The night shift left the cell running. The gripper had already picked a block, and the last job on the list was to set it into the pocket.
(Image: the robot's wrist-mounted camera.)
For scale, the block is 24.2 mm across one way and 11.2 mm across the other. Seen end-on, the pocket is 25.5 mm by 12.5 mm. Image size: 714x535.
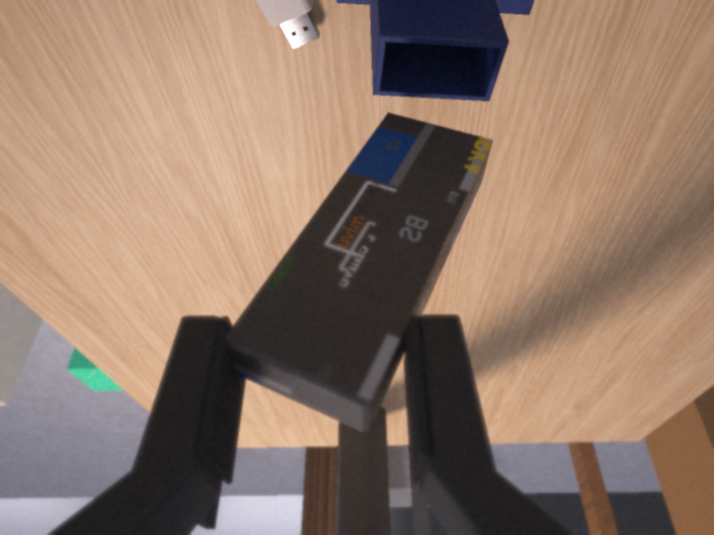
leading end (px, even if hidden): (436, 144)
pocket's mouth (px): (437, 70)
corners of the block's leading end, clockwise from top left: (392, 114), (489, 139), (481, 174), (389, 148)
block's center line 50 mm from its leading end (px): (342, 308)
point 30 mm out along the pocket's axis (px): (453, 160)
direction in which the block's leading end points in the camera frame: [0.42, -0.70, 0.57]
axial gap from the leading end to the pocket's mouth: 13.3 mm
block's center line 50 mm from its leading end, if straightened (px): (465, 340)
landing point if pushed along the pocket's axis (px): (431, 108)
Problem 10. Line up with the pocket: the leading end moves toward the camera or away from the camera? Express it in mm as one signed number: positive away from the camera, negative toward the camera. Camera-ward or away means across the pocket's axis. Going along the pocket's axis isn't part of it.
-9.8
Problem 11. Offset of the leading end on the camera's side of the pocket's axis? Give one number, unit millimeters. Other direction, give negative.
-9.8
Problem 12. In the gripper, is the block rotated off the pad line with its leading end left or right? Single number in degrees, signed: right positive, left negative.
25
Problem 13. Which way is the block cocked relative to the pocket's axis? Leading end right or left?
right
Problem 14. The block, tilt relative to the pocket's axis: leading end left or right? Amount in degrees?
right, 23°
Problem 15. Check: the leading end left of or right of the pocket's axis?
left
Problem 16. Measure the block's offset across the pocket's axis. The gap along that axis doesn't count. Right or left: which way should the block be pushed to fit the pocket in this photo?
It should be pushed to the right.
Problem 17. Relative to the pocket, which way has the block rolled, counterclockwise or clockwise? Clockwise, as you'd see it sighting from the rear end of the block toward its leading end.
counterclockwise
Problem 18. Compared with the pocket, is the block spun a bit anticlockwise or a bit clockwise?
anticlockwise
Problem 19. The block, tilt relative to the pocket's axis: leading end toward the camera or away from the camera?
away
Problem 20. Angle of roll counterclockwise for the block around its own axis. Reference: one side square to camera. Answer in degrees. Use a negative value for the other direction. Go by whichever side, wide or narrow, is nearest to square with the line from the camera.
17
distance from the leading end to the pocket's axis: 10.2 mm
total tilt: 25°
